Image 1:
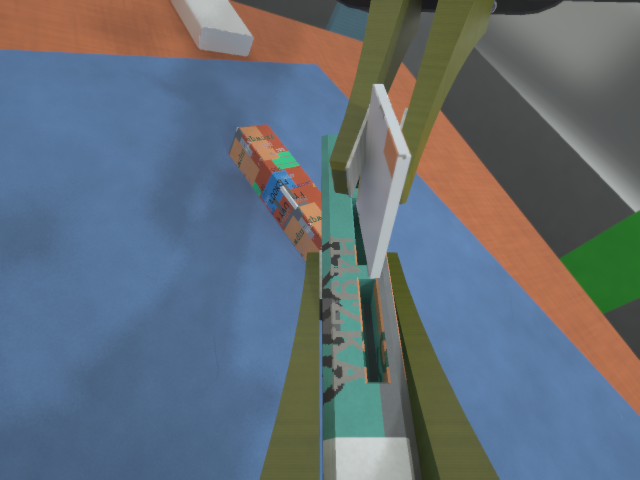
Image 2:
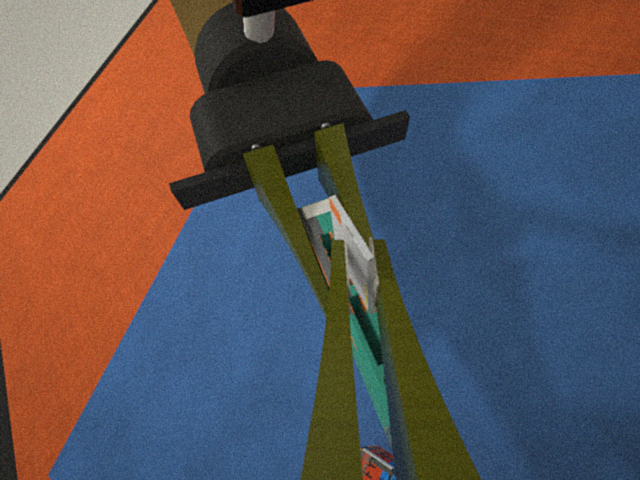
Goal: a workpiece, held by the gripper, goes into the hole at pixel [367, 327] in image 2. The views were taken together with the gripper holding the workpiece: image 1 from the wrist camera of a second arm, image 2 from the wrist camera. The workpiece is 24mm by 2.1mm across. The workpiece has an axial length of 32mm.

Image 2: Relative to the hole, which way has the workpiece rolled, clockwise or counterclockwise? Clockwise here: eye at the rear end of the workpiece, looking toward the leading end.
Counterclockwise

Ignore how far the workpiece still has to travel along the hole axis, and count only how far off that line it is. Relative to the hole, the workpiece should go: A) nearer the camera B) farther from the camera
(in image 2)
A

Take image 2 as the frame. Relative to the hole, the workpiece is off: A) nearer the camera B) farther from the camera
B

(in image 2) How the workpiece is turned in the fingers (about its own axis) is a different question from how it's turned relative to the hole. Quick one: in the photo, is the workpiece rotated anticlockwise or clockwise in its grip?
It's rotated anticlockwise in its grip.

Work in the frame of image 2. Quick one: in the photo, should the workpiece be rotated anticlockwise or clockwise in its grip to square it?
It should be rotated clockwise in its grip.
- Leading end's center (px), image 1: (366, 238)
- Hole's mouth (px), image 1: (362, 227)
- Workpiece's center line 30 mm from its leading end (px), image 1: (387, 125)
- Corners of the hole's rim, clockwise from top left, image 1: (351, 196), (365, 196), (374, 263), (357, 263)
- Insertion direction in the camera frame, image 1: [0.00, 0.66, 0.75]
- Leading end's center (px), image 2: (354, 279)
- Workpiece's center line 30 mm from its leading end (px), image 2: (350, 229)
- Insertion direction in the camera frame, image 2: [0.09, 0.57, 0.82]
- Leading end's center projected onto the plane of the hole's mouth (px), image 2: (354, 293)
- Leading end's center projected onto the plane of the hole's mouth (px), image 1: (362, 265)
